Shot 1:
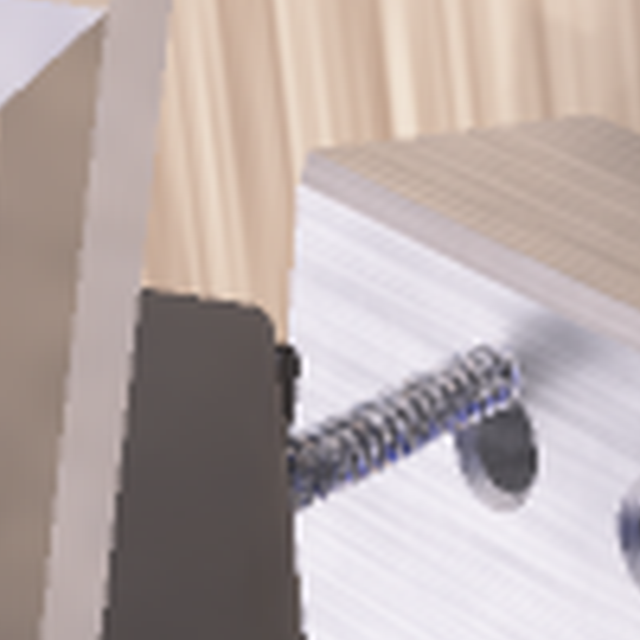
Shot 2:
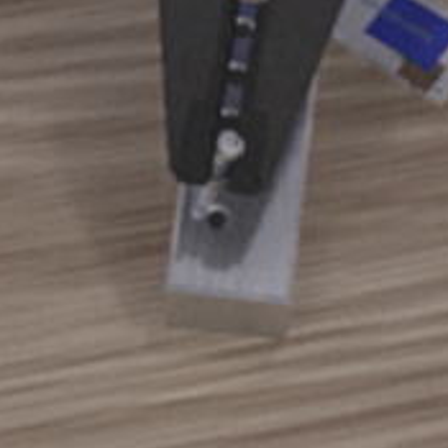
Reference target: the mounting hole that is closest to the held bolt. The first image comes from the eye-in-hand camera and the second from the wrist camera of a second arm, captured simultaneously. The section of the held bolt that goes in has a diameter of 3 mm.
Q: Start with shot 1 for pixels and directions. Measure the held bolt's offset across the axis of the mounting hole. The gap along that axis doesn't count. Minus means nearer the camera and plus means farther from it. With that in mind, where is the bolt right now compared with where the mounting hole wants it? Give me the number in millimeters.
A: -2 mm
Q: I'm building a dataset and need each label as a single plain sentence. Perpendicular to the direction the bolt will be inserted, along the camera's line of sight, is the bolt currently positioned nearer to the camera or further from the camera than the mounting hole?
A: It is positioned nearer to the camera.
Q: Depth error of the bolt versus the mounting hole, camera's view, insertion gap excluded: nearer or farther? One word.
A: nearer
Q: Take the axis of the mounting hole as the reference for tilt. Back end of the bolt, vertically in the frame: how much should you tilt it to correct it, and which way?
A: 14°, up
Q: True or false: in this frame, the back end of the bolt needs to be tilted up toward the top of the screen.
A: True
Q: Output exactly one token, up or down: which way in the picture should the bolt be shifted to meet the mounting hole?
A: down
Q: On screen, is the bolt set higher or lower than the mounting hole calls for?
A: higher
